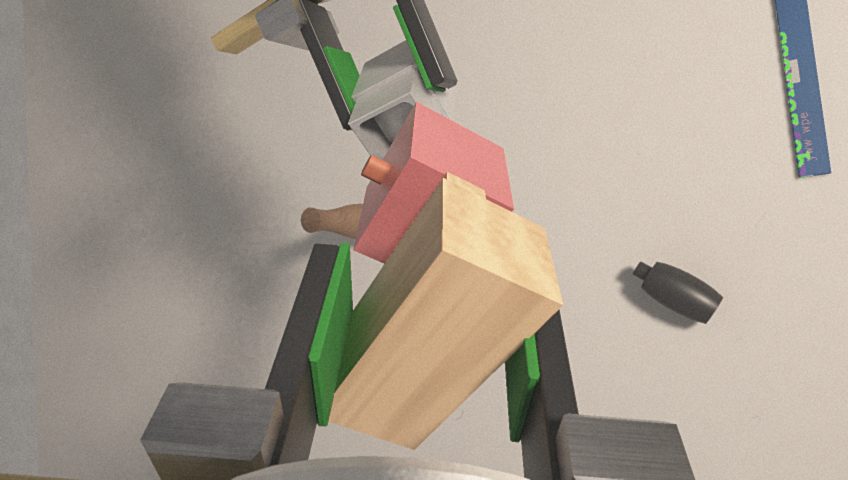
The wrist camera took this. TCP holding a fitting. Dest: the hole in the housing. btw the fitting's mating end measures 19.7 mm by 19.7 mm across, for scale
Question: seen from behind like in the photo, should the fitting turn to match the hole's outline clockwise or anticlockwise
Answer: clockwise
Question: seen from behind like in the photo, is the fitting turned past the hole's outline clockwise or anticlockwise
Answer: anticlockwise
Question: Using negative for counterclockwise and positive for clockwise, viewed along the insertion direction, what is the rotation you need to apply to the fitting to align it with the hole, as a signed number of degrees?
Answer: +32°
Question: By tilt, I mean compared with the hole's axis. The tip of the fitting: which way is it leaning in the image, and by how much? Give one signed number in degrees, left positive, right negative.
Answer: 2°
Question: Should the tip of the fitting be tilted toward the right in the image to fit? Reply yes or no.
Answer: yes
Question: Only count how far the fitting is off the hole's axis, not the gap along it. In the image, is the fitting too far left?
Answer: No
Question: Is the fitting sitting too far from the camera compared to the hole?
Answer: No
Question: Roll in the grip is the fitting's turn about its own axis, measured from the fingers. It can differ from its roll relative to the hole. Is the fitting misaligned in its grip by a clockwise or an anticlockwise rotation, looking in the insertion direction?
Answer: Clockwise
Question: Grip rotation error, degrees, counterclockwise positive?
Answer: -26°
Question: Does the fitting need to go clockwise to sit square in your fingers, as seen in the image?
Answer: No
